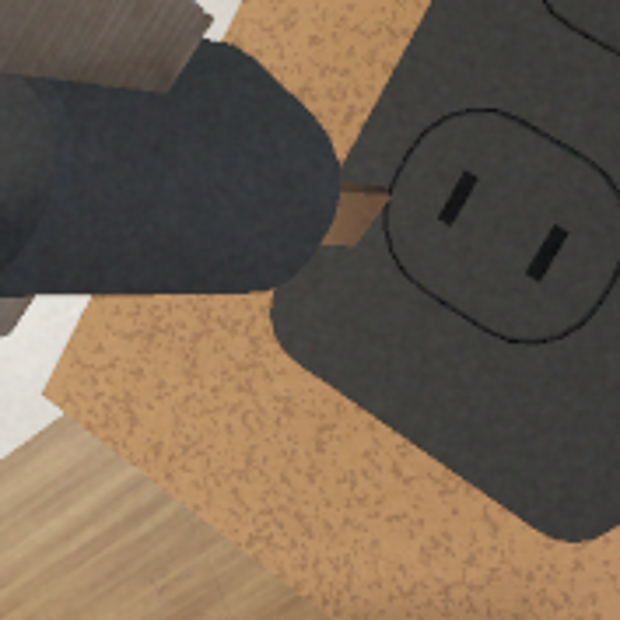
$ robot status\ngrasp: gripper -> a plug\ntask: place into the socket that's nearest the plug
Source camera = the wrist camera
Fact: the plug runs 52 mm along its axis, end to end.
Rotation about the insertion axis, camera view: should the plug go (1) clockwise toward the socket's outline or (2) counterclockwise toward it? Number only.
2
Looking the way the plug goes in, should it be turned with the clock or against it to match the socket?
Against it
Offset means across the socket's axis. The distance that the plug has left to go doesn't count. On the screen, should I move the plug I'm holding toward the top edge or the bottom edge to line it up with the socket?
bottom
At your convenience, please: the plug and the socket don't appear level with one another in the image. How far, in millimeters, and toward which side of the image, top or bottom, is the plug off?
Toward the top, 4.9 mm
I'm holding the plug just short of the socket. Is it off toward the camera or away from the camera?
It's off away from the camera.
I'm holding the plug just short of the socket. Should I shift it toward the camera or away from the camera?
I should shift it toward the camera.
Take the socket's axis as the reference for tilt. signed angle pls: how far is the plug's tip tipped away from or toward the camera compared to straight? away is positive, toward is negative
-8.3°
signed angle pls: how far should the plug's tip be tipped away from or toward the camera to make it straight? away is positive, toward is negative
+8.3°
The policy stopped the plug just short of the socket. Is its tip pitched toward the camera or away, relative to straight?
Its tip is pitched toward the camera.
